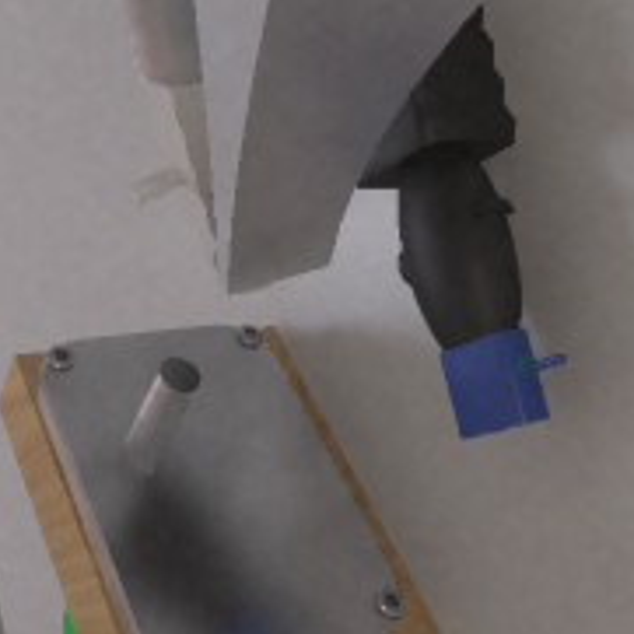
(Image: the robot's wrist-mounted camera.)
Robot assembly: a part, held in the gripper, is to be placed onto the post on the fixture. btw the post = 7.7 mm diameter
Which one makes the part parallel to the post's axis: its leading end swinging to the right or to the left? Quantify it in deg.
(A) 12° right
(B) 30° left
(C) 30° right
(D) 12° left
B
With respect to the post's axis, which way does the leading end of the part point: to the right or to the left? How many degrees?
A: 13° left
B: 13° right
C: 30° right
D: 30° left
C
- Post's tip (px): [180, 374]
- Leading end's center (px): [250, 266]
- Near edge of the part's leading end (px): [239, 295]
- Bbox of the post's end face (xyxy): [159, 357, 200, 392]
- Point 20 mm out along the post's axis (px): [219, 299]
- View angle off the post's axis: 44°
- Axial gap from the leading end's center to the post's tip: 27.6 mm
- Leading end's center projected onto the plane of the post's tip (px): [194, 372]
